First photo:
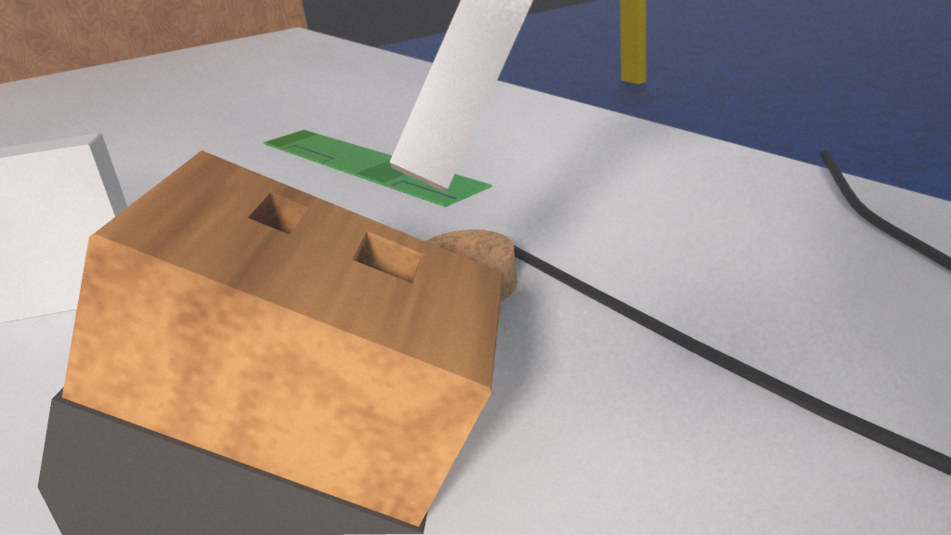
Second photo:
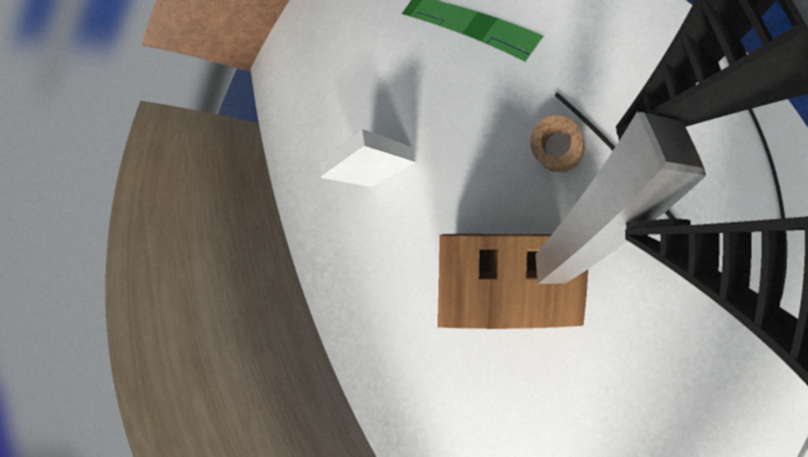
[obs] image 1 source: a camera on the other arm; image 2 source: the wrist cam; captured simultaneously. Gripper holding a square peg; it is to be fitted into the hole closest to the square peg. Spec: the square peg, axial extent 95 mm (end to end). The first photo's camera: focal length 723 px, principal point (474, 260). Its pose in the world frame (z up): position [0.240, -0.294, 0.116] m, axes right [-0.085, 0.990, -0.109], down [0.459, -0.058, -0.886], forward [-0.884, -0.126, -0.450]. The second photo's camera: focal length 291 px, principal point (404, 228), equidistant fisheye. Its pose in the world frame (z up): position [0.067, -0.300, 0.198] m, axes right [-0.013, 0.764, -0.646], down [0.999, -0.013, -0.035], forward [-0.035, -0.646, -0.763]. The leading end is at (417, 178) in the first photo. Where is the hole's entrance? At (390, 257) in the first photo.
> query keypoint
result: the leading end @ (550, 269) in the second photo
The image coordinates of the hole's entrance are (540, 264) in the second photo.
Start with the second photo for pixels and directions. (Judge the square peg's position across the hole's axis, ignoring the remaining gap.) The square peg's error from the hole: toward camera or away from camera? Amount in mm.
Toward camera, 0.8 mm.
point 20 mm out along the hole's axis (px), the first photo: (417, 189)
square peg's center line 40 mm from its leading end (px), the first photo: (488, 20)
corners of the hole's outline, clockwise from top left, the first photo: (368, 232), (422, 254), (413, 282), (355, 259)
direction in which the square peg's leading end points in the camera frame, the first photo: [-0.42, 0.90, 0.10]
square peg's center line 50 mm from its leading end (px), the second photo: (596, 227)
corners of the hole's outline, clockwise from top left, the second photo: (527, 250), (553, 250), (552, 277), (526, 278)
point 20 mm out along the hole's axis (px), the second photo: (550, 267)
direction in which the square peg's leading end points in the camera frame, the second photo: [0.15, 0.39, 0.91]
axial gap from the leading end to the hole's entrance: 22.8 mm
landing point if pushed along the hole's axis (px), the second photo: (538, 265)
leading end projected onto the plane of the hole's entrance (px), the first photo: (386, 256)
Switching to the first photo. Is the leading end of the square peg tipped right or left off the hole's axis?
left
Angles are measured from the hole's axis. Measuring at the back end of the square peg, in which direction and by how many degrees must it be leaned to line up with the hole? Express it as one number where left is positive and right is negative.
+2.0°
